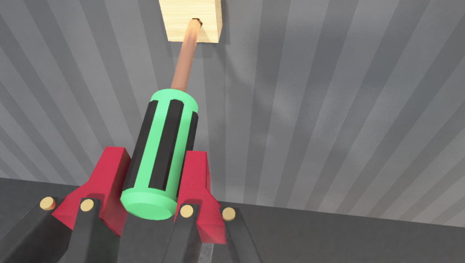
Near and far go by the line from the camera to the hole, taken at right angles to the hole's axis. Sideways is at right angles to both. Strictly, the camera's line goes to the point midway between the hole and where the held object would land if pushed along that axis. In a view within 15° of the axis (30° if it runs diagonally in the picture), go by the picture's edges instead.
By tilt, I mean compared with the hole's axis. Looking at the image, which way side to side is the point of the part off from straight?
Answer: Left

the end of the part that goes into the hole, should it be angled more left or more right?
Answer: right

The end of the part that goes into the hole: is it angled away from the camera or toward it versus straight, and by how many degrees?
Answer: Toward the camera, 2°

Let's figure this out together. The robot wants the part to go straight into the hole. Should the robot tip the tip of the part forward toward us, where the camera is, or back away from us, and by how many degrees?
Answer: Back away from us, 2 degrees.

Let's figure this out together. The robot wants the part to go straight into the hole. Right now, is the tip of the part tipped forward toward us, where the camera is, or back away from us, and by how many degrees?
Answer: Forward toward us, 2 degrees.

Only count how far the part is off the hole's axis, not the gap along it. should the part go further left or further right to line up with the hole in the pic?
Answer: further right

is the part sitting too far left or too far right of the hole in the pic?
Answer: too far left

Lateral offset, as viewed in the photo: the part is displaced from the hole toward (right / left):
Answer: Left
